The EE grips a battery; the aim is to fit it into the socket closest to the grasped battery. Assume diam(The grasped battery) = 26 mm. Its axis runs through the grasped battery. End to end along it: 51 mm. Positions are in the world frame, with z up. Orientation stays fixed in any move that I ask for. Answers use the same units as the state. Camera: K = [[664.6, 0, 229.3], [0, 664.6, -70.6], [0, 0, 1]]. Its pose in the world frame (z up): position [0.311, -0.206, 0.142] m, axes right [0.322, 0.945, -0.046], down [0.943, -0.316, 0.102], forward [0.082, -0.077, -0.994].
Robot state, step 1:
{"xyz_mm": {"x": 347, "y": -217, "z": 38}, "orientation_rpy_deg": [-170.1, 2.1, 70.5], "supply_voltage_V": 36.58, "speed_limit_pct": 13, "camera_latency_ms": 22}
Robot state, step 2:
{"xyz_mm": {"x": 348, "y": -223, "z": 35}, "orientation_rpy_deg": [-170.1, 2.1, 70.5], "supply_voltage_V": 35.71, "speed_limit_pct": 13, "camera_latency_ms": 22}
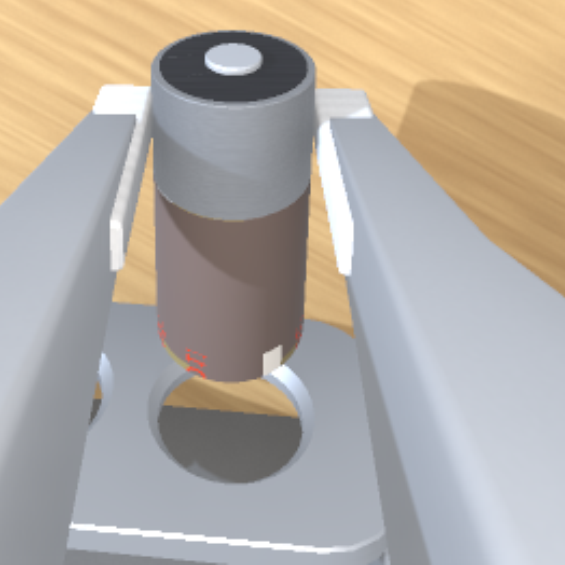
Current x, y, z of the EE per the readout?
{"x": 348, "y": -223, "z": 35}
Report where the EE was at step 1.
{"x": 347, "y": -217, "z": 38}
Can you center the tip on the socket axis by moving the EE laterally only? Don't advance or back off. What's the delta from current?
{"x": 0, "y": 1, "z": -4}
